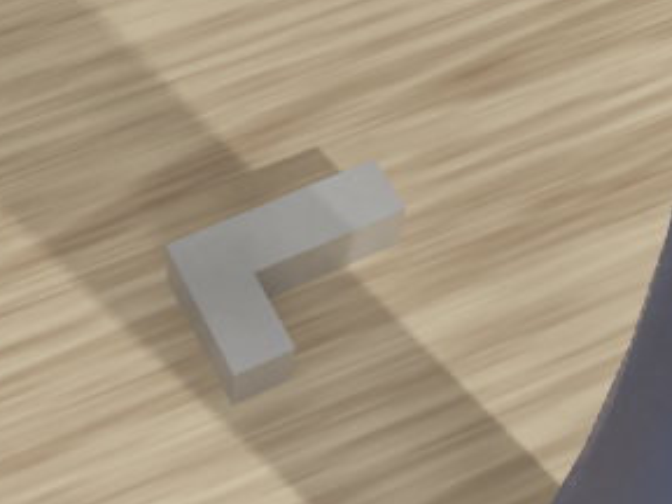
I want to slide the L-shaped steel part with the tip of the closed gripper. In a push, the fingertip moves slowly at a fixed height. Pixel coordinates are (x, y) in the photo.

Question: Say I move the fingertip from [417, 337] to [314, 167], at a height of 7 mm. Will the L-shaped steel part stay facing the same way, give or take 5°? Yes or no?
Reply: No

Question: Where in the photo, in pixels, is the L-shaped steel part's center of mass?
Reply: [273, 270]

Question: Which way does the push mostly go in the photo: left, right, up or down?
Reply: up
